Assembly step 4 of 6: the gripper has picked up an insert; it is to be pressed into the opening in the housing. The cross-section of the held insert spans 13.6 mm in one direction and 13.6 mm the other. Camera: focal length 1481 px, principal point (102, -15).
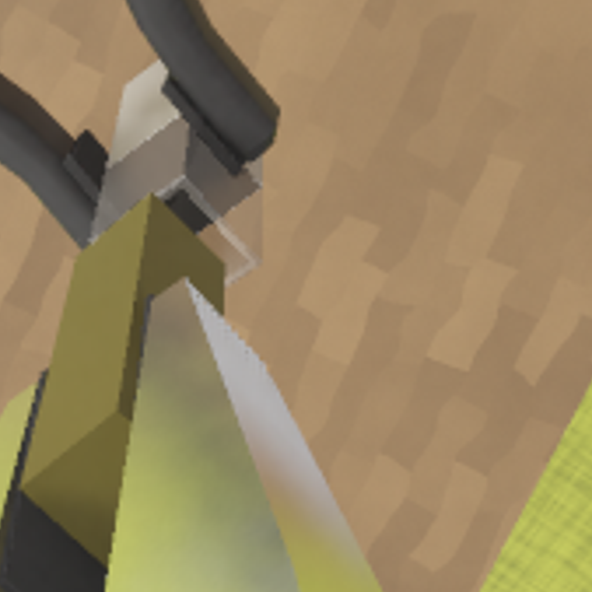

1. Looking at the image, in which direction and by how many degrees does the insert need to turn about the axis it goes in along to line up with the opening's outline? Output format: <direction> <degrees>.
clockwise 4
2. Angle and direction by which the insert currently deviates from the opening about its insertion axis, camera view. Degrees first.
4° counterclockwise
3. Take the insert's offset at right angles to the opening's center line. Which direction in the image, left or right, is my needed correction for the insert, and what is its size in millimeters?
Right, 3 mm
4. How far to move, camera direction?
4 mm away from the camera.
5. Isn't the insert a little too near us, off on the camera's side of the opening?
Yes
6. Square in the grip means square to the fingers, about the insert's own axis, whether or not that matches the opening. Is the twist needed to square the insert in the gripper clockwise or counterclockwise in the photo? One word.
clockwise
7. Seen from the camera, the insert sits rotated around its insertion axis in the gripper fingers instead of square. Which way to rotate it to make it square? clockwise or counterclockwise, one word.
clockwise
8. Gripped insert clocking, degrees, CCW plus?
+4°
